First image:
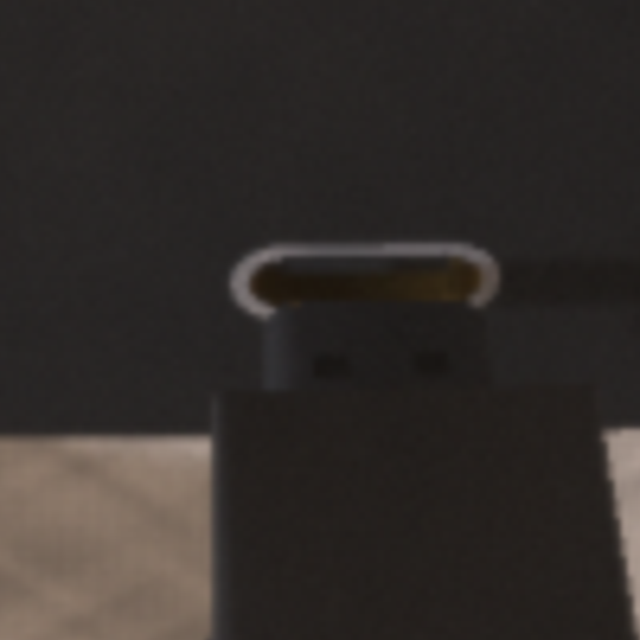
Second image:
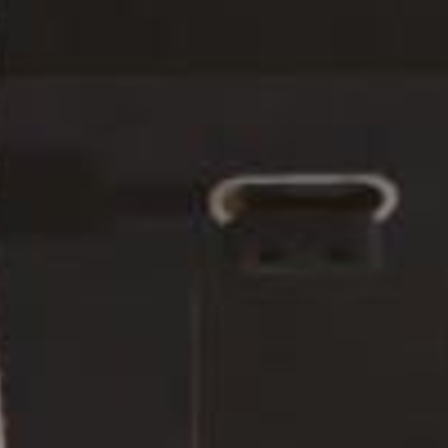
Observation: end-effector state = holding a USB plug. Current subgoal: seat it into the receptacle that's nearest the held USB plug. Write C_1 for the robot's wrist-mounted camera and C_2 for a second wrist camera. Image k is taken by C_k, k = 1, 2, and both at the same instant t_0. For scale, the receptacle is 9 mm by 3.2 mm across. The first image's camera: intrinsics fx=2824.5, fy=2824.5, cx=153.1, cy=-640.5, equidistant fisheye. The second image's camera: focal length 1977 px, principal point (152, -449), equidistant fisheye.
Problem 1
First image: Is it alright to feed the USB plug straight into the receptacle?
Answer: Yes. It's lined up and straight, so slide it straight in.
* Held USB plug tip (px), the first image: (374, 317)
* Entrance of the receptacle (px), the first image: (365, 281)
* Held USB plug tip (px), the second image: (300, 223)
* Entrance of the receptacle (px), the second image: (303, 201)
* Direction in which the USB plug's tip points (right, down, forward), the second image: [0.00, -0.51, 0.86]
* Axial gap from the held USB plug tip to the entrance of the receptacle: 1.7 mm
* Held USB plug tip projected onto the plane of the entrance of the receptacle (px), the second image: (298, 199)
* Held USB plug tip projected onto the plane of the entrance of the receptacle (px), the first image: (372, 283)
